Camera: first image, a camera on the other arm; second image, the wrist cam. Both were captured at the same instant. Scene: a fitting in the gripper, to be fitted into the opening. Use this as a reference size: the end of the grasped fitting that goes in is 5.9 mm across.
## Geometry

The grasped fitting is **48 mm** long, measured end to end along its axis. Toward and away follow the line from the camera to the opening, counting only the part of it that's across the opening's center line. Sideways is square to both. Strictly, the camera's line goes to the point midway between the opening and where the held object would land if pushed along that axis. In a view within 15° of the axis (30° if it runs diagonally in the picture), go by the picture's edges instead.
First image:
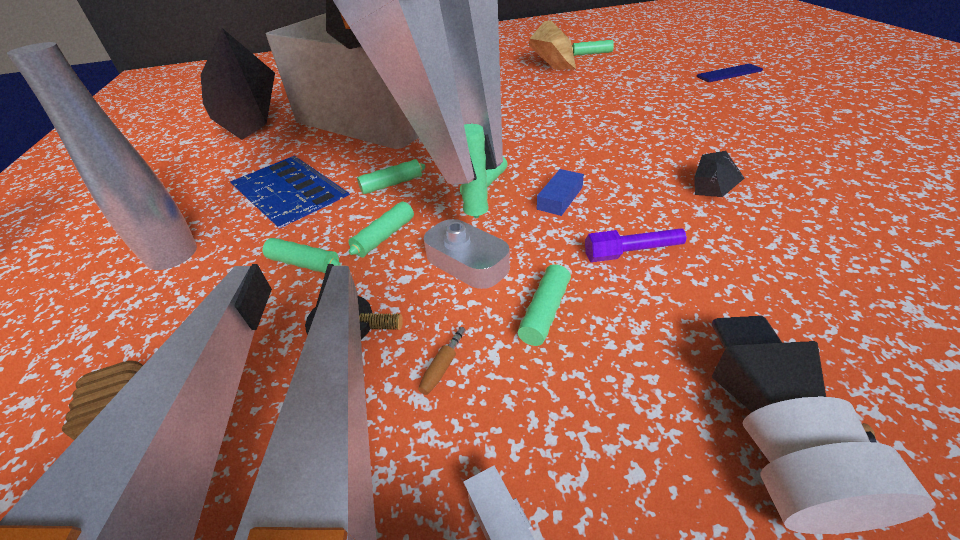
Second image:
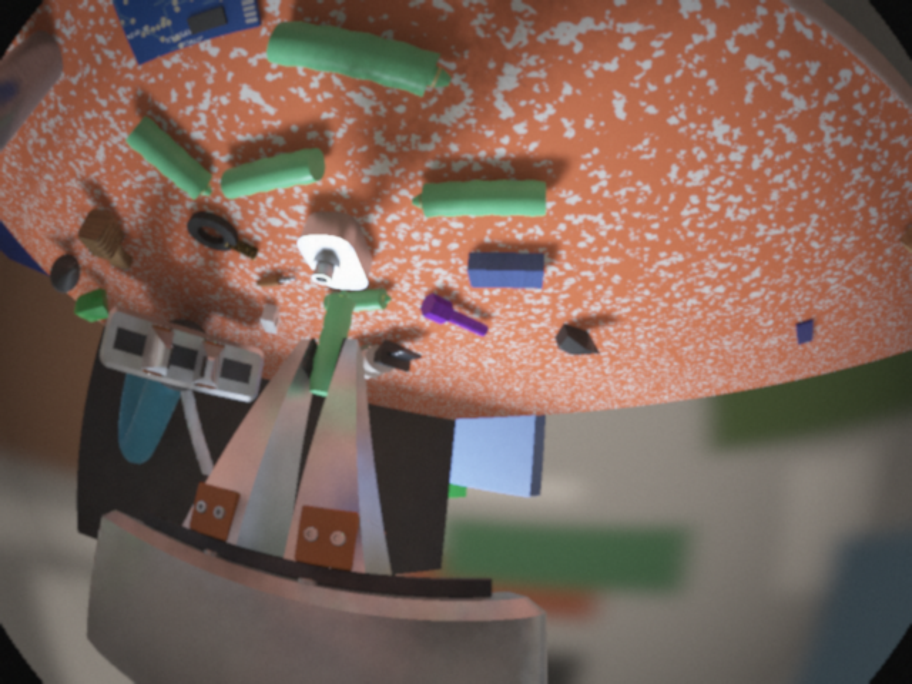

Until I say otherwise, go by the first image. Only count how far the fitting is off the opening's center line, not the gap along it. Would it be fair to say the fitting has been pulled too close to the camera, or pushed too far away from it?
pushed
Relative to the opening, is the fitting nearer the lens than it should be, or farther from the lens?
Farther
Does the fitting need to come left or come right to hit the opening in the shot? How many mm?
Left, 12 mm
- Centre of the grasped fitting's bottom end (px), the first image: [476, 216]
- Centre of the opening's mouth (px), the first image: [455, 227]
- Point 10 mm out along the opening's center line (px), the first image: [453, 211]
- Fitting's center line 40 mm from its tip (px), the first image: [471, 146]
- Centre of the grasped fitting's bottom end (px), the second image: [344, 291]
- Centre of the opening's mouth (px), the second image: [321, 279]
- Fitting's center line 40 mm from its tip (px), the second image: [326, 374]
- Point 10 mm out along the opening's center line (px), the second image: [316, 299]
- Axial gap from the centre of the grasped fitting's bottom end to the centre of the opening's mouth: 3 mm
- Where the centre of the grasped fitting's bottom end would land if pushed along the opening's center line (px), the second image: [346, 286]
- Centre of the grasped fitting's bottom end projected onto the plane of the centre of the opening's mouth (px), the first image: [476, 221]
